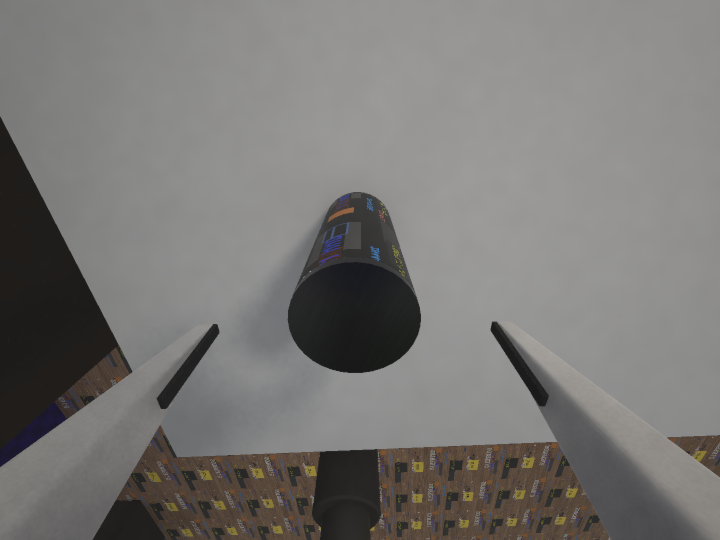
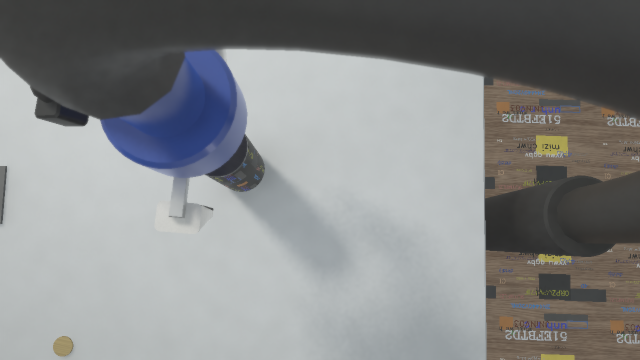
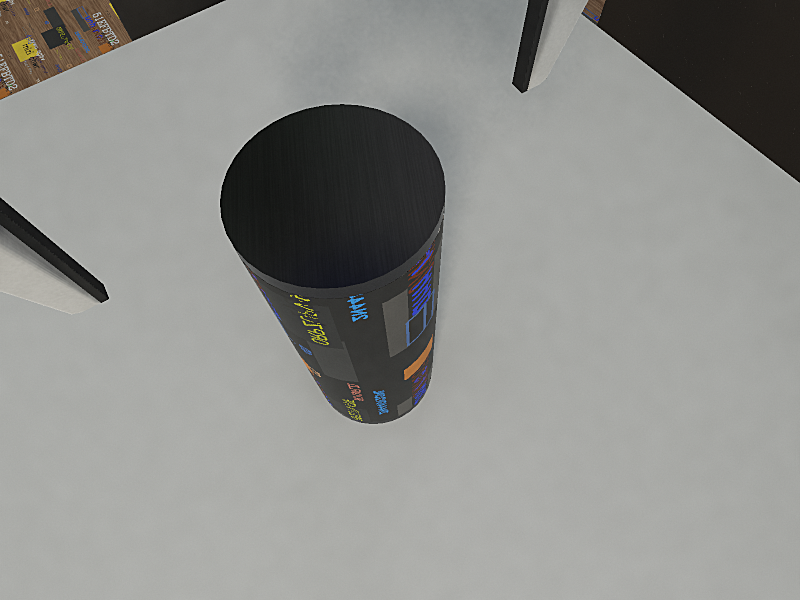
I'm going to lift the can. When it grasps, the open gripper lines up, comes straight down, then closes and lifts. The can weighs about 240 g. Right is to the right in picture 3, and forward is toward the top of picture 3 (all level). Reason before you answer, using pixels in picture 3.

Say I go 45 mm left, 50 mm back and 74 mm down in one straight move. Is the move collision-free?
Path of the gripper's tip: (329, 182) to (217, 455)
Height above the table: 135 mm to 61 mm
After 45 mm, a finger hits the can at (437, 157).
Answer: No.
